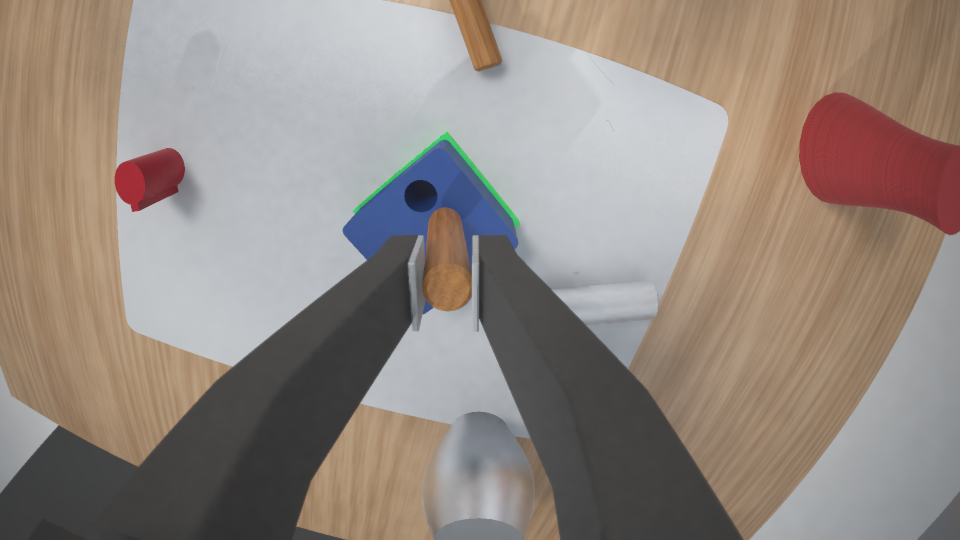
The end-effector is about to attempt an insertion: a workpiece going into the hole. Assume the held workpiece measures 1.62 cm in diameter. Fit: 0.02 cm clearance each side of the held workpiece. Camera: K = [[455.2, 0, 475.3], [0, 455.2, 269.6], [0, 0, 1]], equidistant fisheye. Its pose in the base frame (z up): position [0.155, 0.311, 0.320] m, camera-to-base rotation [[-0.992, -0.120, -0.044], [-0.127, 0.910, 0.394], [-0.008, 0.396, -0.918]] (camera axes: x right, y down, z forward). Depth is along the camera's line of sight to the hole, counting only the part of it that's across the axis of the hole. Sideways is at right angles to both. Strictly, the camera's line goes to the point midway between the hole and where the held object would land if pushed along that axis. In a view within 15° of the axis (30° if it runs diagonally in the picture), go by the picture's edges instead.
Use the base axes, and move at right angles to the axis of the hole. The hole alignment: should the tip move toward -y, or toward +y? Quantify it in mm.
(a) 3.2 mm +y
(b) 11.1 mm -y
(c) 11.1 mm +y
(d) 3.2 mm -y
b
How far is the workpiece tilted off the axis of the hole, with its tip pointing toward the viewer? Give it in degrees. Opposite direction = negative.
-5
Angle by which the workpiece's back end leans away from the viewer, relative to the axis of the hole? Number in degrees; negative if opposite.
-5
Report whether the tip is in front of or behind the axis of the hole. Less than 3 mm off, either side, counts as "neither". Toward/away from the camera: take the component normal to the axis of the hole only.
Behind
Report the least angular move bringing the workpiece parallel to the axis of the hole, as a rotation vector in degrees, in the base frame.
[-5, 4, 0]
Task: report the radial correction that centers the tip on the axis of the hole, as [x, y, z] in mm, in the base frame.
[13.6, -11.1, 0.0]
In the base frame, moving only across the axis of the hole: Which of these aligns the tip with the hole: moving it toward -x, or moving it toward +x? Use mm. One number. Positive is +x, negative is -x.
+13.6
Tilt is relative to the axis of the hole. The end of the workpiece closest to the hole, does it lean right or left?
It leans left.
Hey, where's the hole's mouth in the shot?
[420, 196]
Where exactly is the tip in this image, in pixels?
[445, 222]
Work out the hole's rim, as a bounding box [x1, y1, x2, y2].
[404, 179, 437, 212]
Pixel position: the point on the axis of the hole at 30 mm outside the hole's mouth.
[412, 213]
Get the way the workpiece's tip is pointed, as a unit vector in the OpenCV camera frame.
[-0.08, -0.33, 0.94]
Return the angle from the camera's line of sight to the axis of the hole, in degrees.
16
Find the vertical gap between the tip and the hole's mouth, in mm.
3.6
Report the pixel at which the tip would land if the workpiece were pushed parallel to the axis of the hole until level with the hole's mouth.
[445, 220]
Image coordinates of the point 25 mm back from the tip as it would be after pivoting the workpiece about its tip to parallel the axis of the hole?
[441, 239]
